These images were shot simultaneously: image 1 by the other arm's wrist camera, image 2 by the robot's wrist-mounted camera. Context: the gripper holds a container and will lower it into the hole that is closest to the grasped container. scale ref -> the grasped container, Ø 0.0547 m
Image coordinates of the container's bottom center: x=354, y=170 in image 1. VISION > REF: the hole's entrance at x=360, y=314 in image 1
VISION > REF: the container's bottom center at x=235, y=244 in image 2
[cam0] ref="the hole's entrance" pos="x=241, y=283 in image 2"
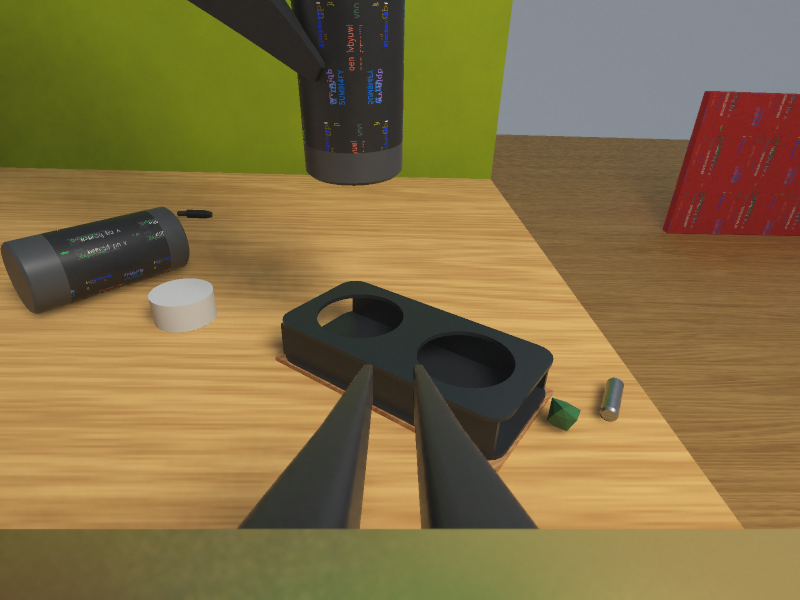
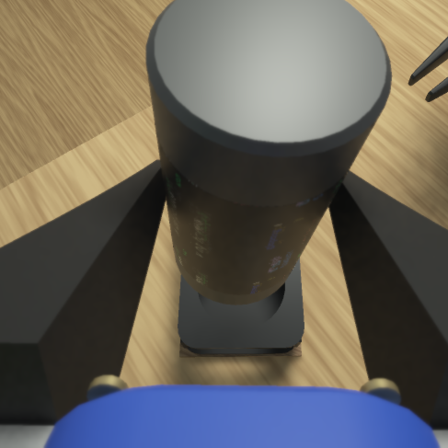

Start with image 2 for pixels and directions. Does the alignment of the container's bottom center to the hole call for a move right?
yes

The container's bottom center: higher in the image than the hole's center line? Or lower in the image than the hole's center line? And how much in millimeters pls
lower, 7.2 mm

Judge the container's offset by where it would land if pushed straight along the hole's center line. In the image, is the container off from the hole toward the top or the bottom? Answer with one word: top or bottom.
bottom

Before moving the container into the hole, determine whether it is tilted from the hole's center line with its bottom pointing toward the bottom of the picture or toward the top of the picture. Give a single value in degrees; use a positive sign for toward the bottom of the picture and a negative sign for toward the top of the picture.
1

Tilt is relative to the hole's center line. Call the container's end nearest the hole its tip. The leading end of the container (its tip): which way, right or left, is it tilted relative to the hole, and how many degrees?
Left, 4°
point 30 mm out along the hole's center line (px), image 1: x=360, y=272
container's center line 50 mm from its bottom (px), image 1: x=351, y=75
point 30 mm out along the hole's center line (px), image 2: x=242, y=269
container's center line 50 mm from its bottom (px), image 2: x=245, y=192
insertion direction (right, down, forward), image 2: [-0.03, 0.49, 0.87]
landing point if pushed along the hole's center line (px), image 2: x=235, y=294
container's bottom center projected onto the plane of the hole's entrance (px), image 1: x=355, y=308
